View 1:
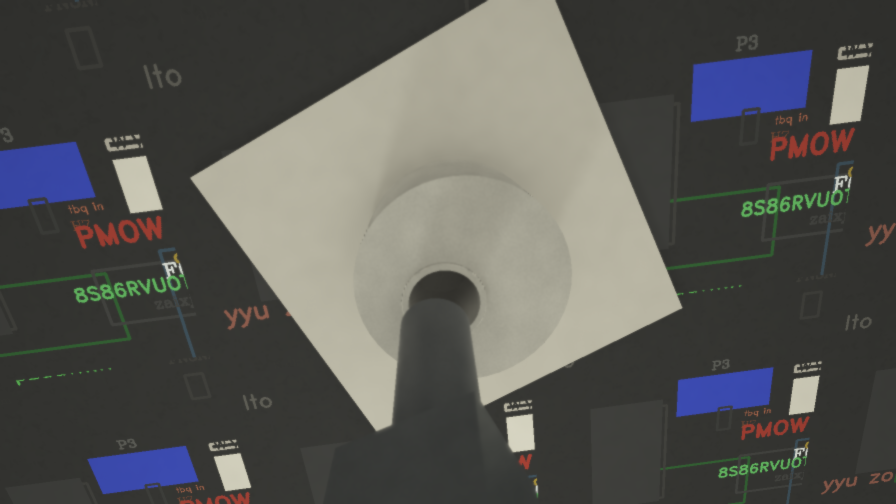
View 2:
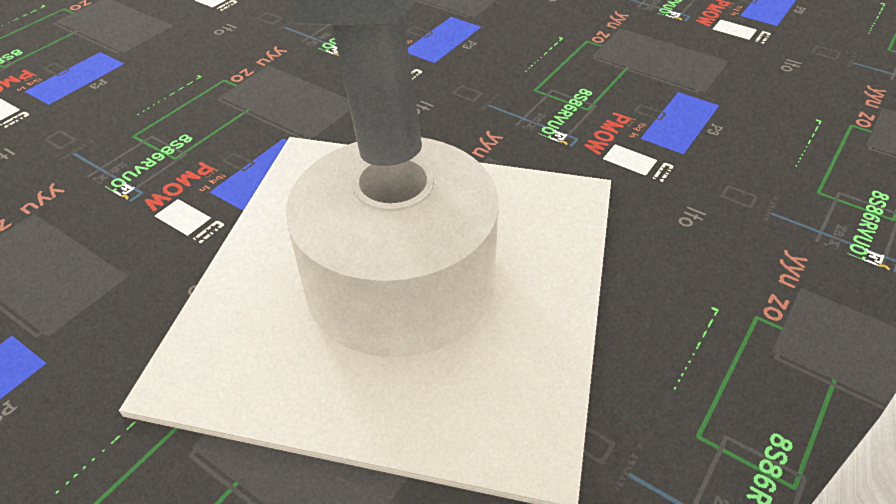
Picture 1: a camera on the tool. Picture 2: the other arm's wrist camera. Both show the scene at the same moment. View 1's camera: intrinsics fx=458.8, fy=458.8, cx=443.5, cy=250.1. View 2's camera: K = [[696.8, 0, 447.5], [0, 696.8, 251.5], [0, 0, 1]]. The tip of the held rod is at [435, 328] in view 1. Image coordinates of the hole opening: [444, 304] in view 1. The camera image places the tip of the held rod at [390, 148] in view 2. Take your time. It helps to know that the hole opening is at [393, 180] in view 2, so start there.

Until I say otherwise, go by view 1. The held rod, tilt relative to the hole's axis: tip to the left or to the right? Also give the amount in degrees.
right, 2°
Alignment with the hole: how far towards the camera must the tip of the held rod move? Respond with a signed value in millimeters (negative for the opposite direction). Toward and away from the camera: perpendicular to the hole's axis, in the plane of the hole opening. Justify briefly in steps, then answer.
View 1: tip at [435, 328], hole at [444, 304]
View 2: tip at [390, 148], hole at [393, 180]
Let g be the gap along the axis, d the offset away from view 1's camera, and s the offset to the right in view 1
s ≈ -4.4 mm
In view 1 it looks 8.3 mm out along the axis: 0.42 g + 0.91 d + 0.03 s = 8.3
In view 2 it looks 12.9 mm out along the axis: 0.76 g + 0.44 d - 0.47 s = 12.9
Solving: g = 12.1 mm, d = 3.7 mm
Answer: 3.7
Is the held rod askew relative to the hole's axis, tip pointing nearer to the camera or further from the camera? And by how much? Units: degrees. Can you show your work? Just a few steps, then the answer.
Tip at [435, 328]
50 mm back along its center line: [438, 435]
If it were straight, that would be at [441, 415]
The difference has a component of 20.5 px further from the camera
At about 3.09 px/mm, that's 20.5 / 3.09 = 6.6 mm
Its tail end leans asin(6.6 / 50) = 8° that way, so its tip points nearer to the camera
Answer: nearer, 8°
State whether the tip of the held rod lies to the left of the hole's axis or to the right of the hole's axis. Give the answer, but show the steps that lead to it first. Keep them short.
Tip at [435, 328], hole at [444, 304]
Gap along the axis ≈ 12.0 mm
Pushed straight in, it lands at [434, 313]
Its miss has a component of 11.2 px to the left
Scale that way ≈ 2.54 px/mm
Offset = 11.2 / 2.54 = 4.4 mm
Answer: left
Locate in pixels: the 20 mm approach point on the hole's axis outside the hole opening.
[447, 327]
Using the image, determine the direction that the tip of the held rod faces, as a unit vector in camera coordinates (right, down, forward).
[-0.03, -0.43, 0.90]
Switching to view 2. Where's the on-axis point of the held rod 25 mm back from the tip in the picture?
[380, 92]
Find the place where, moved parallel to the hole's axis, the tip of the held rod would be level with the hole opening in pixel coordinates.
[392, 171]
